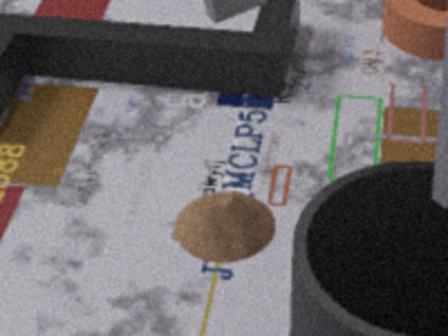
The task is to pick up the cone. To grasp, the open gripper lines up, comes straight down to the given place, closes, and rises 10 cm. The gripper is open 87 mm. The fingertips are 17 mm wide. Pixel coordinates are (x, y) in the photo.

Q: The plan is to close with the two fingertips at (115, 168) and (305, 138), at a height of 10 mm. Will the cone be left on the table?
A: Yes.
